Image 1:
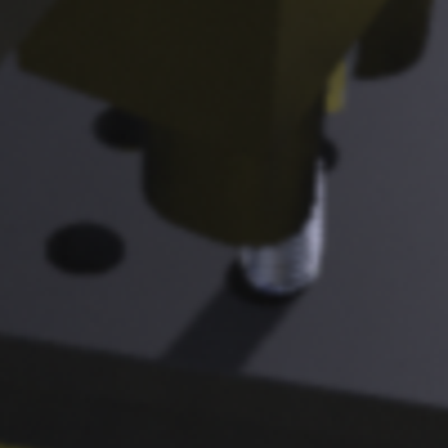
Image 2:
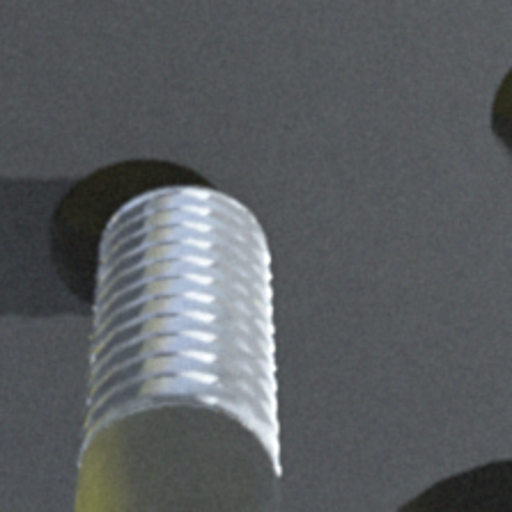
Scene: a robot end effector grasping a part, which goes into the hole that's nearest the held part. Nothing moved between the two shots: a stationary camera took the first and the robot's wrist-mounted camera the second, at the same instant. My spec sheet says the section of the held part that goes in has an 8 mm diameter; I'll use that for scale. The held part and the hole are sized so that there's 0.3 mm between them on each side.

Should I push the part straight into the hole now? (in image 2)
No. Tilt the part's rear end 6 degrees right, pivoting on its leading end. Shift the part 1.8 mm left and 0.9 mm closer to the camera. Then push it straight in.
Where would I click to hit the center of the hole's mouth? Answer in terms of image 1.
(266, 278)
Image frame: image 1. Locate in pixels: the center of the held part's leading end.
(280, 265)
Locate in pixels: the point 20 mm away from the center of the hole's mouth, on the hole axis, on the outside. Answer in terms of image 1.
(279, 121)
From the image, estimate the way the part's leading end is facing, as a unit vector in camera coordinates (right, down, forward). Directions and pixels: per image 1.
[0.03, 0.62, 0.79]
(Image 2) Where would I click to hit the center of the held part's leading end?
(183, 252)
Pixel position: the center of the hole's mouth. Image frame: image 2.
(140, 237)
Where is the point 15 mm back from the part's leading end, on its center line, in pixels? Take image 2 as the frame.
(178, 475)
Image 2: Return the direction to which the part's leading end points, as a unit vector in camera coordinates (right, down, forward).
[0.00, -0.44, 0.90]
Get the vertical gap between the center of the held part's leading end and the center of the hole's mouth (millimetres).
0.5 mm
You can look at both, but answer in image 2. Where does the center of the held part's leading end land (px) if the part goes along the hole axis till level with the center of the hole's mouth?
(182, 246)
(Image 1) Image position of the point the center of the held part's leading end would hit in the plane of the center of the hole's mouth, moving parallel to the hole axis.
(280, 269)
